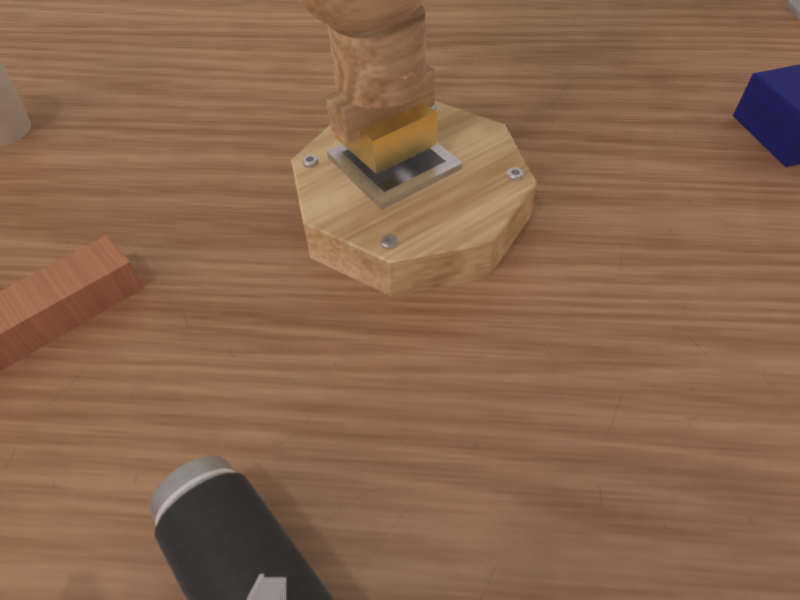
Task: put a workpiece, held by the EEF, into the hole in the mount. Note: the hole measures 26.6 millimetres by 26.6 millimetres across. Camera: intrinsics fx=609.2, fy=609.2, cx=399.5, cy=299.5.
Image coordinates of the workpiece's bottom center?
x=385, y=143
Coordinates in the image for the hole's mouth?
x=393, y=156
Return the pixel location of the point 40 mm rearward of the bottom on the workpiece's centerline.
x=377, y=33
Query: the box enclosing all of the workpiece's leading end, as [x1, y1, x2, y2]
[338, 115, 434, 174]
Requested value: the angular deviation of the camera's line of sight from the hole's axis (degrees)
51°
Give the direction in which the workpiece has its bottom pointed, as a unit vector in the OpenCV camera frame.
[0.04, 0.64, 0.77]
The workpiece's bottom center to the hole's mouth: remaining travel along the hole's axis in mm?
3.1 mm
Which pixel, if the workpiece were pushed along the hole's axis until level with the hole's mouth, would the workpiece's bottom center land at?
x=386, y=150
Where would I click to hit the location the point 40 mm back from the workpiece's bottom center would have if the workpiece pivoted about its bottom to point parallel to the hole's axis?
x=380, y=35
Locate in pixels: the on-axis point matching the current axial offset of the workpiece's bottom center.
x=393, y=149
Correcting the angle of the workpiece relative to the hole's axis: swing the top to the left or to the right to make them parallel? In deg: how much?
right, 1°
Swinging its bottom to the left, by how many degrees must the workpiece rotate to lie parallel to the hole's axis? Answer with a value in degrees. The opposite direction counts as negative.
+1
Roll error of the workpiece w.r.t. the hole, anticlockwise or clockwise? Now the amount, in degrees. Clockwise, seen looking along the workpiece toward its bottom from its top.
0°
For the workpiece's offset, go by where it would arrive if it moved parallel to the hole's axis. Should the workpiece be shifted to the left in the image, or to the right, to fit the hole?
It should be shifted to the right.
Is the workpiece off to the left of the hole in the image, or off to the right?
It's off to the left.
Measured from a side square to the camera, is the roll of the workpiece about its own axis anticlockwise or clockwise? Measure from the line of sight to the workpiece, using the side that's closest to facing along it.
anticlockwise
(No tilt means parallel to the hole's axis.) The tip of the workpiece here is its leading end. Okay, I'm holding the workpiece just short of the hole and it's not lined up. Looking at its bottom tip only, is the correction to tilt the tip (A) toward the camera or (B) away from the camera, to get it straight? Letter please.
B
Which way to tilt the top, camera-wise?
Toward the camera.
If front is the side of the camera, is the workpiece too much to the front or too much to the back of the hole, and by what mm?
Too much to the back, 3.8 mm.
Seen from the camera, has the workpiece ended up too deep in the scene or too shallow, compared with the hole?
Too deep
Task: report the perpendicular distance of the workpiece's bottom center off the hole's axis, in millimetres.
4.6 mm
